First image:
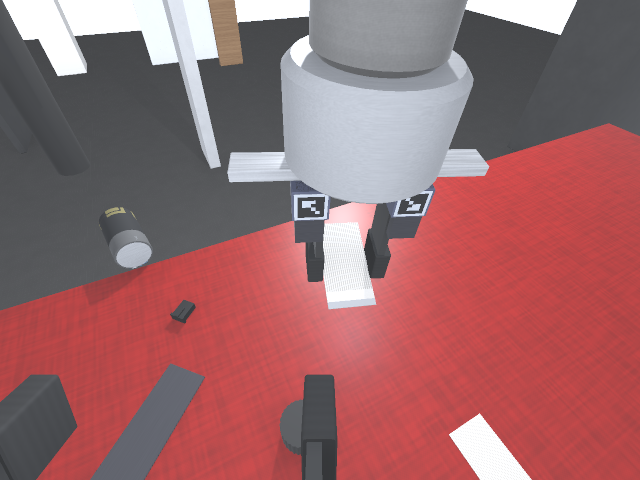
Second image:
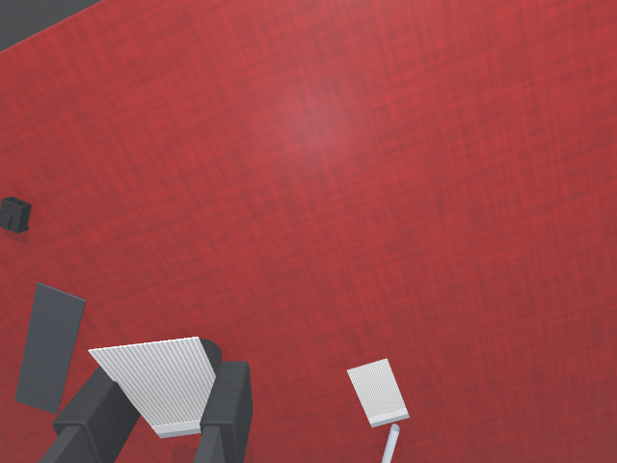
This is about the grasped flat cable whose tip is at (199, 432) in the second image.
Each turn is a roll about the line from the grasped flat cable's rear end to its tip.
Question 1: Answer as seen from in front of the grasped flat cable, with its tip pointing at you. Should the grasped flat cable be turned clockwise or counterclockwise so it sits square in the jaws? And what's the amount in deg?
Counterclockwise, 6°
